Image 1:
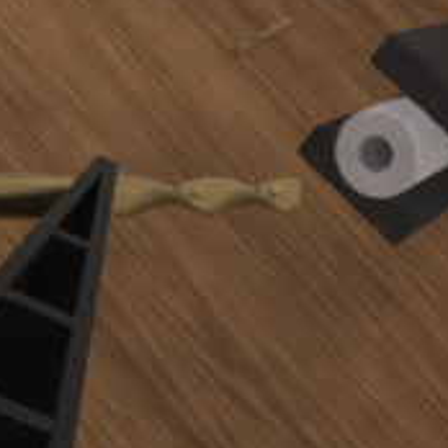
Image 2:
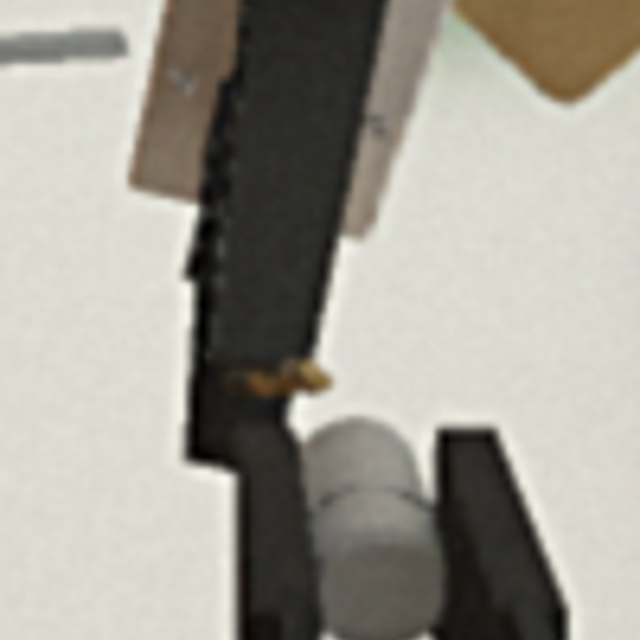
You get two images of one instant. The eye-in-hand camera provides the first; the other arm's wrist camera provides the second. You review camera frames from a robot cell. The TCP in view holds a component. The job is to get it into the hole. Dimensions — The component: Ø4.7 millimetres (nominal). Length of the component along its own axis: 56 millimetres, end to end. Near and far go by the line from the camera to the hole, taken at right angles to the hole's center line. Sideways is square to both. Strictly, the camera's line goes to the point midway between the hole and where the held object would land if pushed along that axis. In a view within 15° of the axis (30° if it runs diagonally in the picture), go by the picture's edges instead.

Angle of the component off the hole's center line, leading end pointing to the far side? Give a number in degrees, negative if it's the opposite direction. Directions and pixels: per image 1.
-19

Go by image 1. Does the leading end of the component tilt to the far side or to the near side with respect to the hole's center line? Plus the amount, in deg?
19 degrees to the near side

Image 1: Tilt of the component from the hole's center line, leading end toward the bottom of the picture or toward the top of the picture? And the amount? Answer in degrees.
19 degrees down

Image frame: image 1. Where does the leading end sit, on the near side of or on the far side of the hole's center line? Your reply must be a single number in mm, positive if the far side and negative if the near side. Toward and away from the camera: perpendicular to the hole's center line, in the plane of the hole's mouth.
1.8
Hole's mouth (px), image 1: (375,153)
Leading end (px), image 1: (294,197)
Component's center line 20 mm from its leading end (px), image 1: (158,197)
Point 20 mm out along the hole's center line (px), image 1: (318,179)
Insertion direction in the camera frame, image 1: [0.32, -0.06, 0.95]
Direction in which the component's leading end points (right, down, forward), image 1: [0.68, 0.11, 0.72]
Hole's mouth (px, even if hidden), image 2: (354,472)
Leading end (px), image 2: (318,375)
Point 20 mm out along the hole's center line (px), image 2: (337,391)
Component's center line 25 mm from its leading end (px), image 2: (275,378)
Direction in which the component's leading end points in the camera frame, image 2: [0.15, -0.09, -0.98]
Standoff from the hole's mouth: 24.7 mm
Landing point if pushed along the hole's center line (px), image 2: (335,473)
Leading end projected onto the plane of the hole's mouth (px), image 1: (367,162)

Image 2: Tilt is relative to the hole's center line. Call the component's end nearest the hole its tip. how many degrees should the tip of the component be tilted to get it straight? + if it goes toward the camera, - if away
-23°

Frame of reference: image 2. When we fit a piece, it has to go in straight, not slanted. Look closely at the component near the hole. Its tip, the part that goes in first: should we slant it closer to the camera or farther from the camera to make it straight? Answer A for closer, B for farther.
B
